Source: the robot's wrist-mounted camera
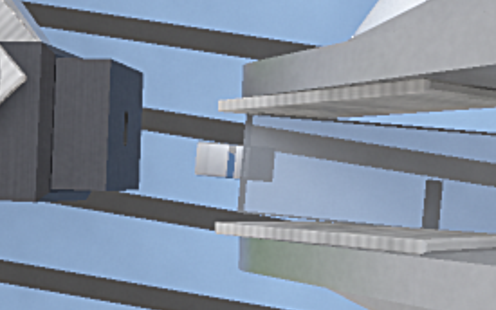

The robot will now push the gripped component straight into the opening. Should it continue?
Not yet. Tilt the gripped component's tail end 3 degrees toward the top of the picture, pivoting on its tip. Shift the gripped component 3.0 mm toward the top of the picture and 6.3 mm further from the camera. Then push it straight in.
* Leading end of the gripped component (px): (196, 158)
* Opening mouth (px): (125, 128)
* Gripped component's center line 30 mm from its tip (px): (487, 185)
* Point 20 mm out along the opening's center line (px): (299, 133)
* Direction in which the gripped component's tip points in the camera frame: [-0.99, -0.09, 0.12]
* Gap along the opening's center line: 10.0 mm
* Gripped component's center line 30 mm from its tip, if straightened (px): (489, 167)
